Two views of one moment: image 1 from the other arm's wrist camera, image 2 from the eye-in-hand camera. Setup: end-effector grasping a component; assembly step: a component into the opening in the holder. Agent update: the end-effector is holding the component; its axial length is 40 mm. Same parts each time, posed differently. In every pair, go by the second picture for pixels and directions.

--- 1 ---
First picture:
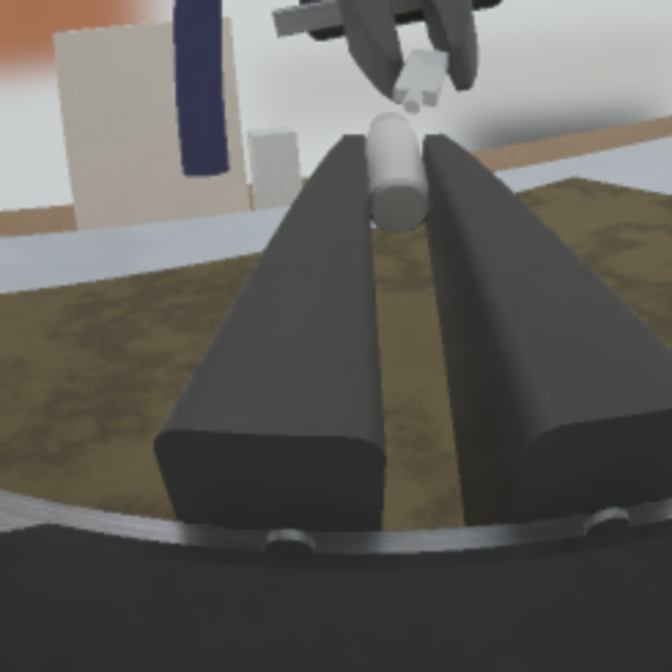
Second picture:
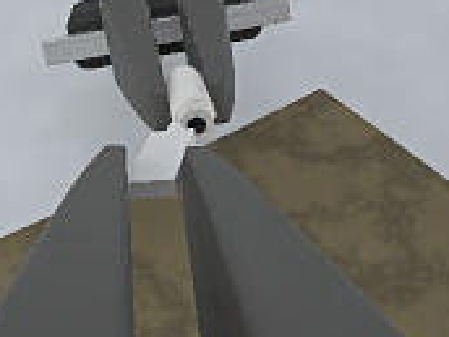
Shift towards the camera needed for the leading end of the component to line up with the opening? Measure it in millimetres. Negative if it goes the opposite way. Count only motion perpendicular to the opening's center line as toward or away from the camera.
-4.2
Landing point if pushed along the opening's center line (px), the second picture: [174, 119]

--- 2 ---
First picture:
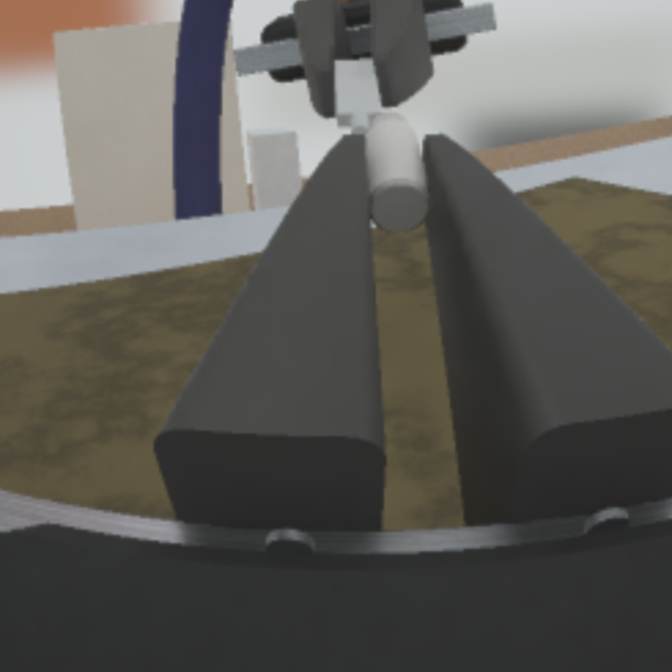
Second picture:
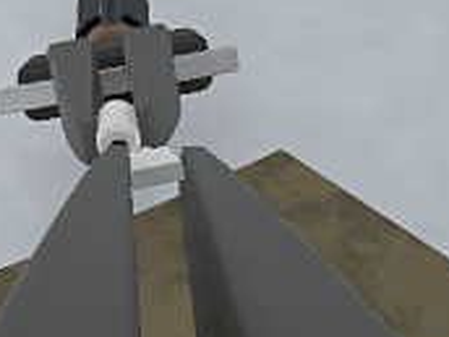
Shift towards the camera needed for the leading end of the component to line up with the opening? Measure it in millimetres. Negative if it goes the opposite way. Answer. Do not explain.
2.0
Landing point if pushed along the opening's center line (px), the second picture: [145, 151]

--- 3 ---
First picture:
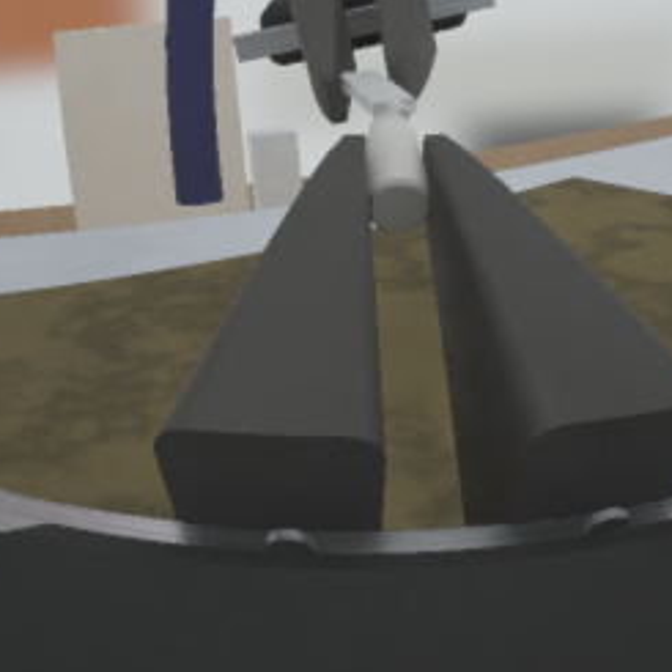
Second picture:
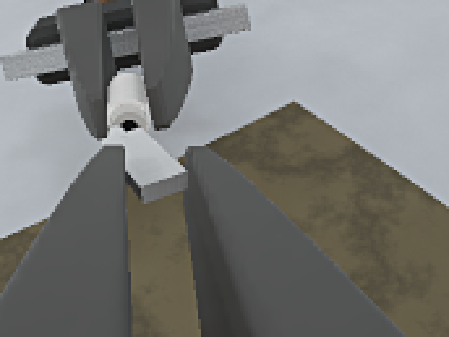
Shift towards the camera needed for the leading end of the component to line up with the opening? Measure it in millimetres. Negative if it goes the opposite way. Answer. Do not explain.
-1.1
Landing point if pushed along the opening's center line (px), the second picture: [115, 126]

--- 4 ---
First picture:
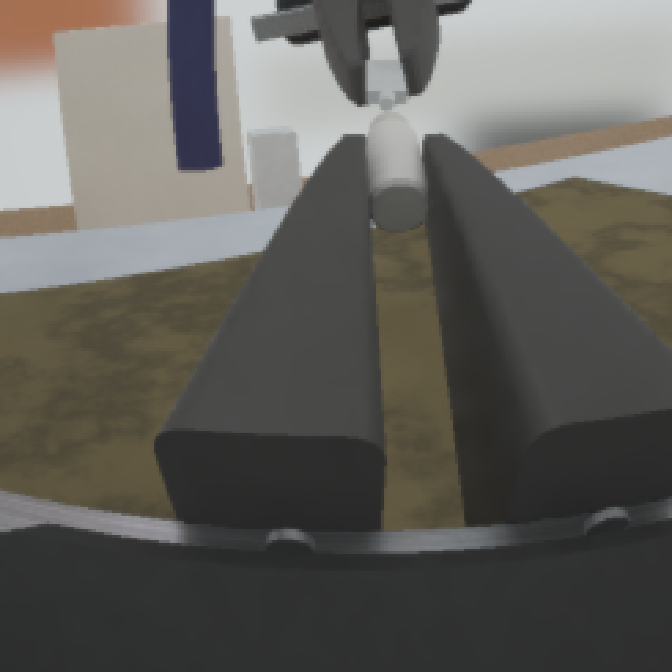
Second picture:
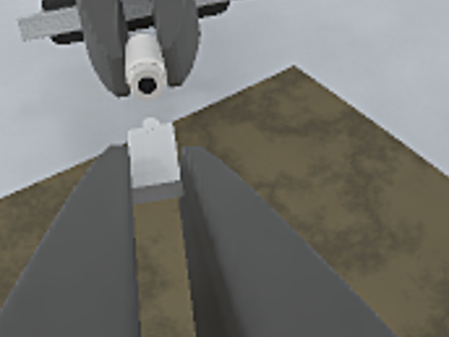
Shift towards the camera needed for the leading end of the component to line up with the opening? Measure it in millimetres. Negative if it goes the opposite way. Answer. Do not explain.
2.9
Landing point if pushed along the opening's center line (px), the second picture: [146, 93]
